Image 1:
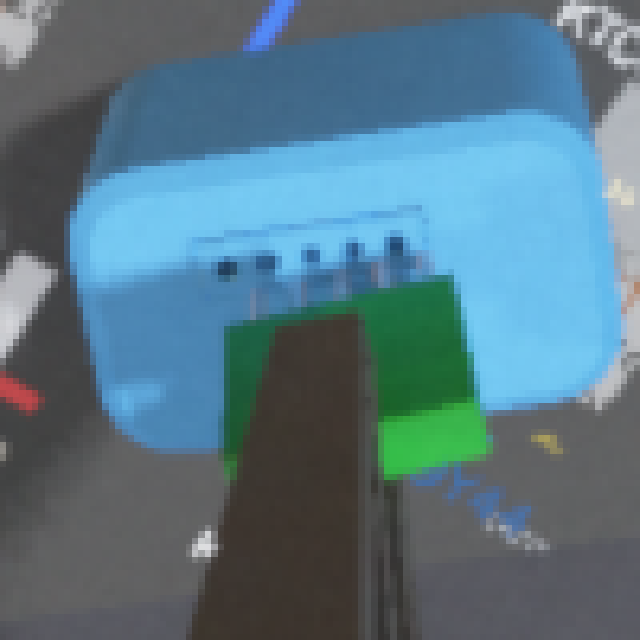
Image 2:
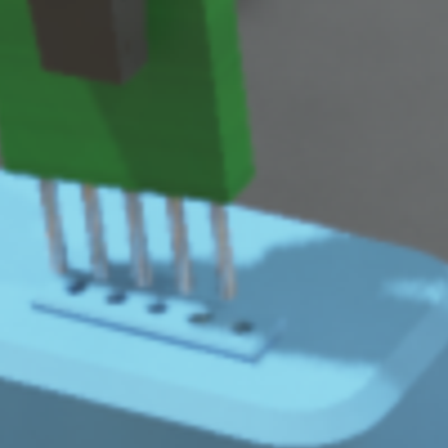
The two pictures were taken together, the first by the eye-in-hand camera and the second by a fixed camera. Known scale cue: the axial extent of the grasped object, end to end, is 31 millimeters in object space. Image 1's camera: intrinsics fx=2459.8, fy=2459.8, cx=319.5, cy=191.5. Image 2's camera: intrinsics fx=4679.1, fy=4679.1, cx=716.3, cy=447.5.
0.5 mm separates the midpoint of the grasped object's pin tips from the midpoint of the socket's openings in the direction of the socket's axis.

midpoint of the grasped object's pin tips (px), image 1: (341, 275)
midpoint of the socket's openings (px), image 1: (310, 257)
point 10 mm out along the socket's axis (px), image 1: (307, 305)
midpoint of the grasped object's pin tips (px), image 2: (143, 282)
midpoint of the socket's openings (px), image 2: (157, 306)
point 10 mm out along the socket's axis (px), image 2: (144, 193)
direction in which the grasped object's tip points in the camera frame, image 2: [0.05, 0.84, 0.54]
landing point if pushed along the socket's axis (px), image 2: (144, 287)
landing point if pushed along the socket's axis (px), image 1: (341, 273)
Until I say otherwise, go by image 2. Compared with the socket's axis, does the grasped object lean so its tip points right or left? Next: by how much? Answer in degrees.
0.9° right
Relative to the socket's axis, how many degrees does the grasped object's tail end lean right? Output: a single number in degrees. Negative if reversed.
-0.9
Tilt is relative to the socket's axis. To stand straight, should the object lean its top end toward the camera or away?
toward
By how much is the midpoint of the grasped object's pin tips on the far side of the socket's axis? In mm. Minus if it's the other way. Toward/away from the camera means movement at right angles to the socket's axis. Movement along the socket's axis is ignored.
+2.8
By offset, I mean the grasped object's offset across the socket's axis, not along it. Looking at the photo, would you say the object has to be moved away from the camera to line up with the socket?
No
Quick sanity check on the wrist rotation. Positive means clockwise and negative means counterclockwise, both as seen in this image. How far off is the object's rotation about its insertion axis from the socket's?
-4.4°
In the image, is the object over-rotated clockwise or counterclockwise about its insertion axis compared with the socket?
counterclockwise
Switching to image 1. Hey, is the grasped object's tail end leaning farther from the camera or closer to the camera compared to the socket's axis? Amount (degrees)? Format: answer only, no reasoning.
1.7° farther
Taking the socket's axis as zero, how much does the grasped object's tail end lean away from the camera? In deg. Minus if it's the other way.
+1.7
